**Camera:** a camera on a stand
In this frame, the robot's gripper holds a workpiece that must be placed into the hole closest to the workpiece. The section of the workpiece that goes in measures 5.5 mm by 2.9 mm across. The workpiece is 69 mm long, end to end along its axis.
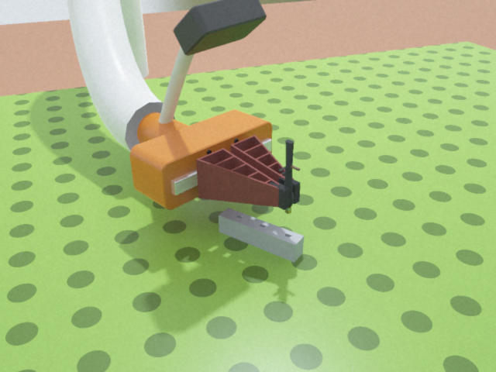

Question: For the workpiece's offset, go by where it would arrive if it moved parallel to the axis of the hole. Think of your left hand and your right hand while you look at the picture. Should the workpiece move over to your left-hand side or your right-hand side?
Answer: It should move over to the right-hand side.

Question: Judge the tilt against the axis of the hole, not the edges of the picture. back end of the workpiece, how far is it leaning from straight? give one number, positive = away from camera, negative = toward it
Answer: -2°

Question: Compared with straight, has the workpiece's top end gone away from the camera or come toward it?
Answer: Toward

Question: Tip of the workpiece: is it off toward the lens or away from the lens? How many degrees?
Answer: Away from the lens, 2°
